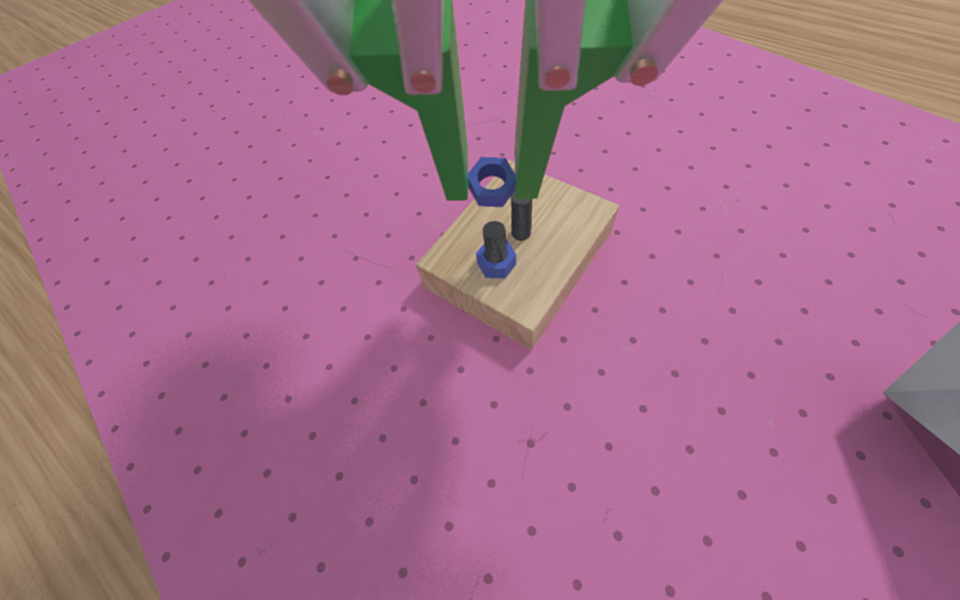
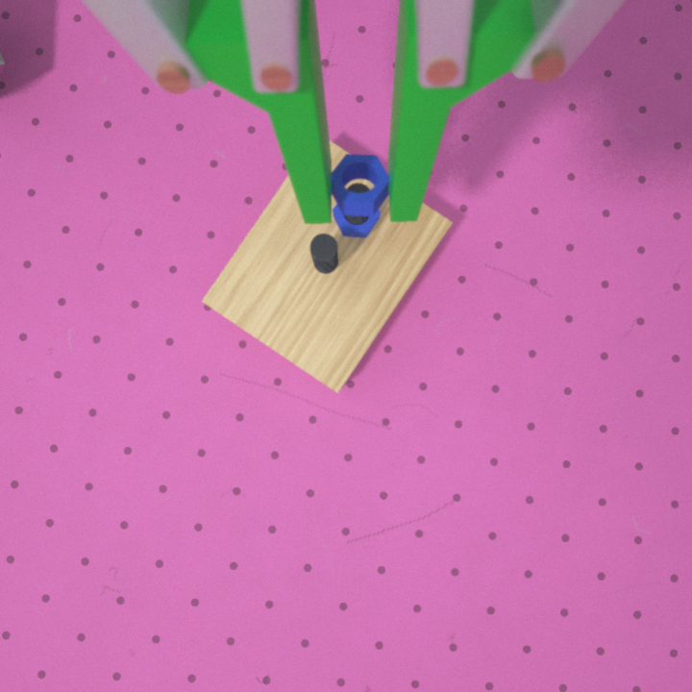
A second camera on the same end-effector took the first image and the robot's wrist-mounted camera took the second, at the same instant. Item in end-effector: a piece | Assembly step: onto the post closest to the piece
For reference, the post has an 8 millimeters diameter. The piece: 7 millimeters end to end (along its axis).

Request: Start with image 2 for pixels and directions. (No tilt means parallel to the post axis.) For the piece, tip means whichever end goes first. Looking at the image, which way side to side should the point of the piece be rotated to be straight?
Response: Left
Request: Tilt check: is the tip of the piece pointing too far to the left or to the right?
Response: right
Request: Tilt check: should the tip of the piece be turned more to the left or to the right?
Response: left
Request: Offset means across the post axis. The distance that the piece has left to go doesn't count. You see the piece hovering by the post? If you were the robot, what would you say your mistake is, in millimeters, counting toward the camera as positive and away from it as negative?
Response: +4.2 mm
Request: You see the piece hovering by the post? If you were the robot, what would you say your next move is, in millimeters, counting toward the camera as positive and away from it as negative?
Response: -4.2 mm
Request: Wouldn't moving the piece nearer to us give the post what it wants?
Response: No
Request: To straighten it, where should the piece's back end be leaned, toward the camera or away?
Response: It should be leaned toward the camera.
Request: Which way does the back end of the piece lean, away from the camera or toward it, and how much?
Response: Away from the camera, 13 degrees.
